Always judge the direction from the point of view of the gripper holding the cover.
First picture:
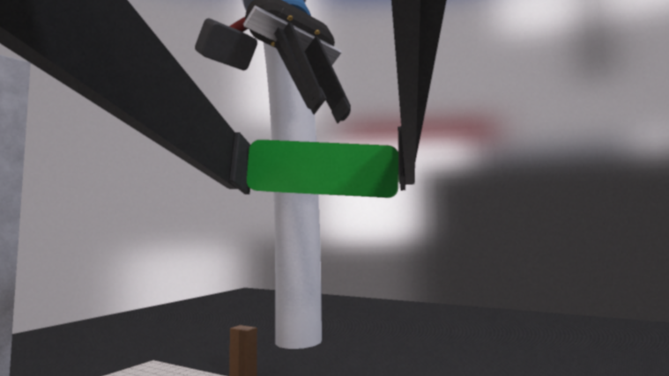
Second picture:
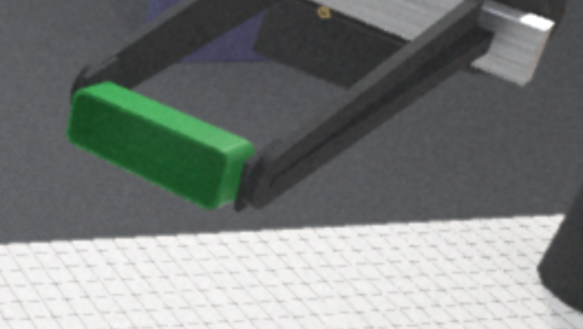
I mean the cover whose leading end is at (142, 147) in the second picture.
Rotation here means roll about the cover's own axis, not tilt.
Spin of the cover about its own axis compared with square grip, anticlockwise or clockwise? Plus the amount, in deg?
5 degrees clockwise
